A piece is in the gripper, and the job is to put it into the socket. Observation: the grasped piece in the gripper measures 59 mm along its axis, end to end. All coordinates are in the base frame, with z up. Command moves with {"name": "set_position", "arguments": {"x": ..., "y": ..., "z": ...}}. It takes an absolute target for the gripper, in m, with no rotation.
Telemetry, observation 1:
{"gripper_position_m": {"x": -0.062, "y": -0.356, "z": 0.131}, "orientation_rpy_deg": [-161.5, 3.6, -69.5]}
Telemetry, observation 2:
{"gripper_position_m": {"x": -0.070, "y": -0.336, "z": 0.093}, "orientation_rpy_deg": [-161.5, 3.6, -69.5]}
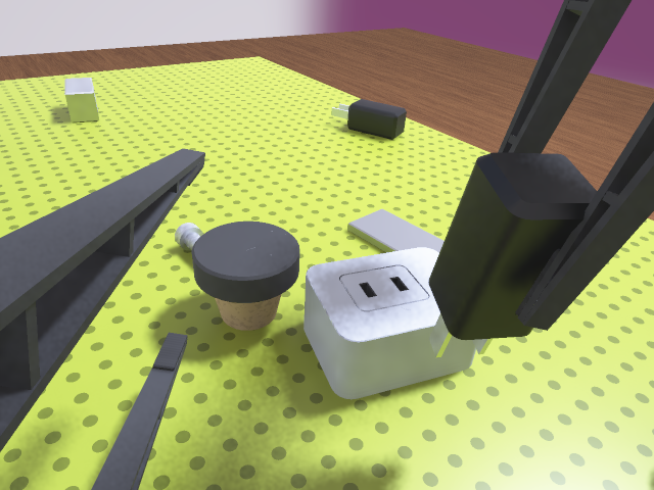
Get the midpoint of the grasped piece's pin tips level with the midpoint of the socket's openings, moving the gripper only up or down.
{"name": "set_position", "arguments": {"x": -0.070, "y": -0.336, "z": 0.082}}
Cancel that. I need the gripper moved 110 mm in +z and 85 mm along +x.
{"name": "set_position", "arguments": {"x": 0.015, "y": -0.336, "z": 0.203}}
